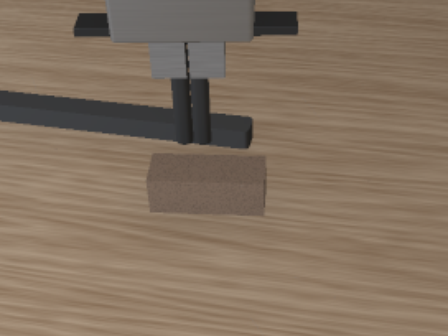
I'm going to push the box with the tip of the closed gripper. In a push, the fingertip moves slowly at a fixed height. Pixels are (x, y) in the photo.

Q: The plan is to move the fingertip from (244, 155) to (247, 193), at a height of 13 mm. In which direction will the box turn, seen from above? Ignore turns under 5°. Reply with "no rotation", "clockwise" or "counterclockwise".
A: clockwise
